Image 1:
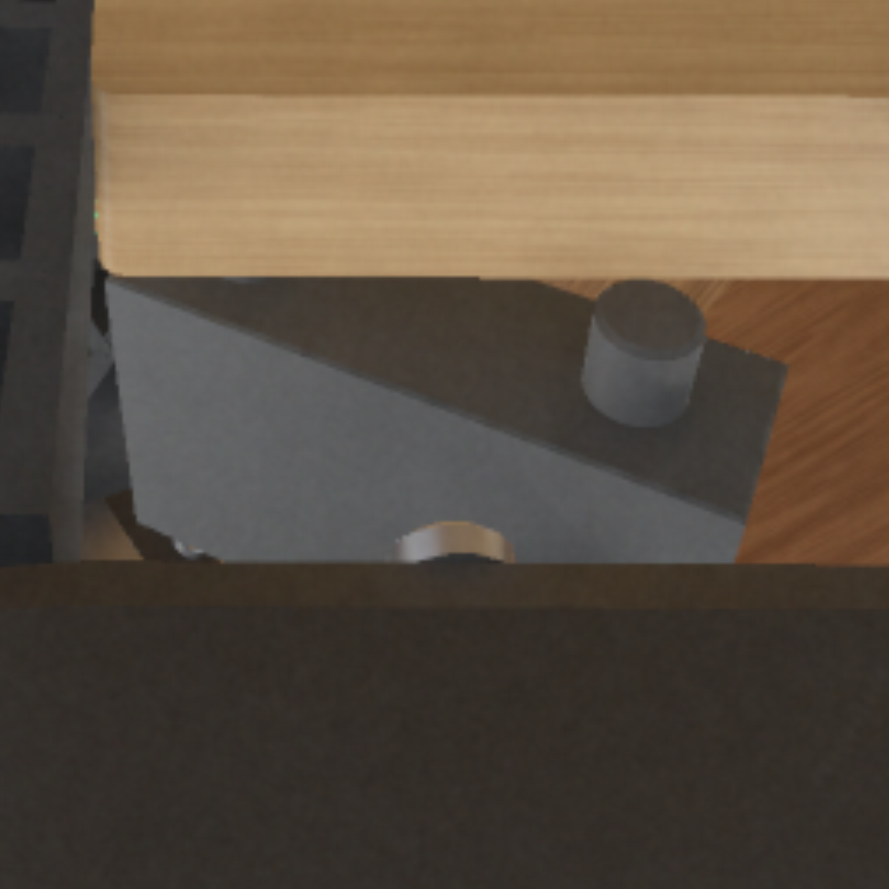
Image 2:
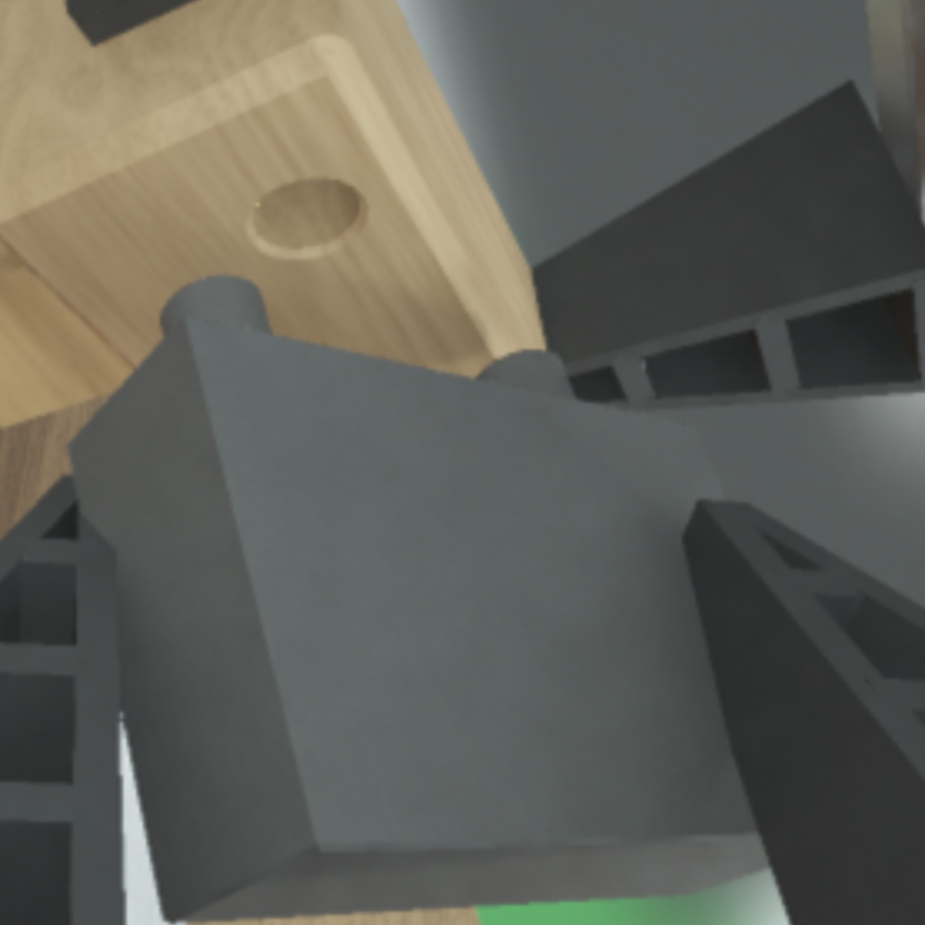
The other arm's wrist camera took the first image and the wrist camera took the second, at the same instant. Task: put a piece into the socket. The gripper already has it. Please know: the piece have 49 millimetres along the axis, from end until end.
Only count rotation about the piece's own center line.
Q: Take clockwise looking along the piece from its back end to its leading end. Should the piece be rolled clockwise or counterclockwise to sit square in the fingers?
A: counterclockwise
